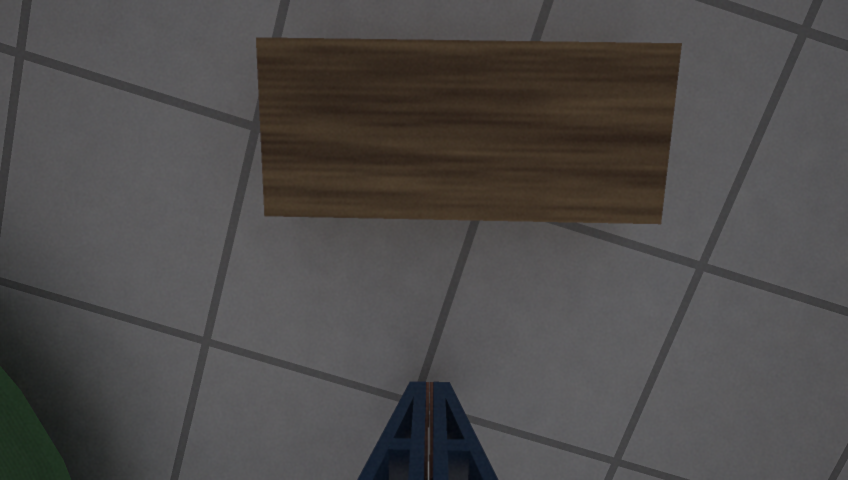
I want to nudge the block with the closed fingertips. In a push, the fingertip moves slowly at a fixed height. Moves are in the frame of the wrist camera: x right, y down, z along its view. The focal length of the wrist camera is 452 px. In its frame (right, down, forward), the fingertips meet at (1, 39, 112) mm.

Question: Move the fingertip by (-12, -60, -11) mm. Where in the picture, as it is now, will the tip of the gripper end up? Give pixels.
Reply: (374, 142)

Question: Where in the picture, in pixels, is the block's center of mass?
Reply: (461, 135)

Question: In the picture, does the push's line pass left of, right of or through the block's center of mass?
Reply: Left of it

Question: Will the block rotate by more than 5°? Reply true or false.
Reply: true

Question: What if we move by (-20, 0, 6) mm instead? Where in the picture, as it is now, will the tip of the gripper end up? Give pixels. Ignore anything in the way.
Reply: (350, 389)

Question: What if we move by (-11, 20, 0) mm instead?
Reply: (385, 477)

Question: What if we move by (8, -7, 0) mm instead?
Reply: (462, 368)

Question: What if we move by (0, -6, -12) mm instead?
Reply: (430, 389)

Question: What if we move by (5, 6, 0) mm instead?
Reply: (450, 420)
